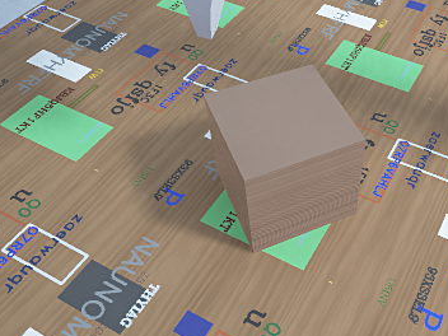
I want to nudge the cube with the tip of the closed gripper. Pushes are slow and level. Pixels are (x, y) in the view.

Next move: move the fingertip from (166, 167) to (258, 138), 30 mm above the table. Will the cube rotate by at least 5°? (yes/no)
yes
